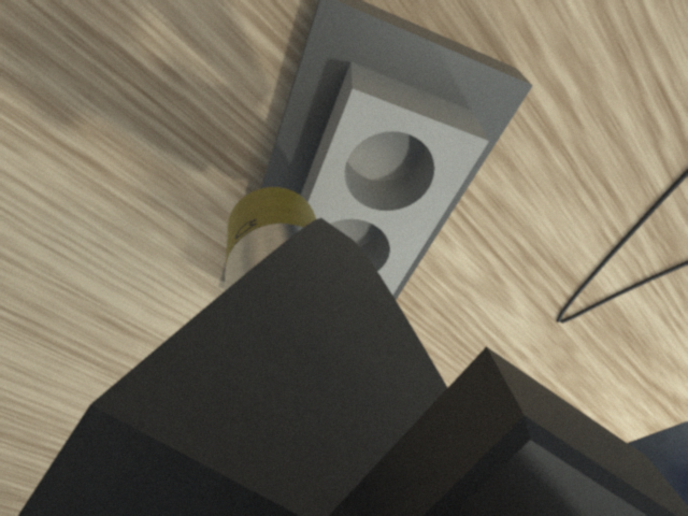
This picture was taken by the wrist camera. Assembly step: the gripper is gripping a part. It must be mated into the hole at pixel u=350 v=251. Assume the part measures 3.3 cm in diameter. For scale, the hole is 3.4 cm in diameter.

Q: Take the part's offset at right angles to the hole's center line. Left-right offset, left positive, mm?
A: 31.3 mm
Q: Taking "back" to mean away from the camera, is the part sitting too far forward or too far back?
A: too far forward
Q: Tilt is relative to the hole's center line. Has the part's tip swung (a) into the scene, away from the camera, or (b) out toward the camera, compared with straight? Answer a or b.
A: a
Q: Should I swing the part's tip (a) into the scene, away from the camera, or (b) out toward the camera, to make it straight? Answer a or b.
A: b
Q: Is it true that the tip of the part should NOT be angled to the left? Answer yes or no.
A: yes
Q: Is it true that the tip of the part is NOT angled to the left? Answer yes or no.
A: no
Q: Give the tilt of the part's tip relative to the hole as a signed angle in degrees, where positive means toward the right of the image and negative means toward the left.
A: -10°
